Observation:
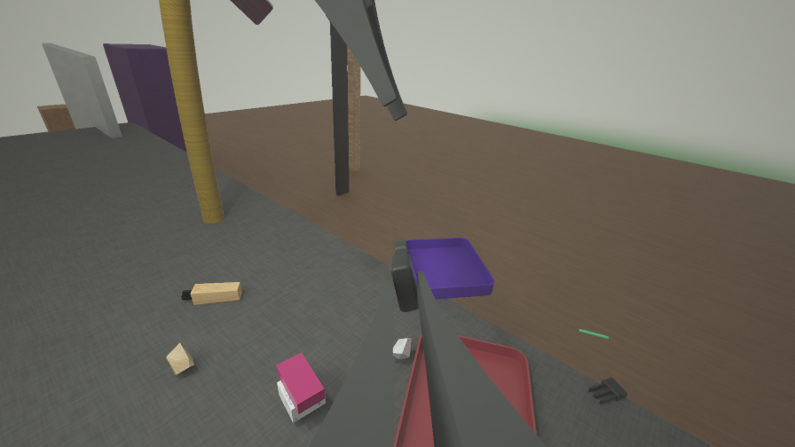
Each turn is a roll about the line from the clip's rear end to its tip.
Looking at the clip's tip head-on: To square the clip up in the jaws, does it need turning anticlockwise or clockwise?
anticlockwise
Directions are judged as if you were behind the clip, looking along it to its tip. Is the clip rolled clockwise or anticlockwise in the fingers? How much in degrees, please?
12 deg anticlockwise
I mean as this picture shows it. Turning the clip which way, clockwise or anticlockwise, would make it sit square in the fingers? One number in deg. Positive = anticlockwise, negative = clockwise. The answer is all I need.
-12
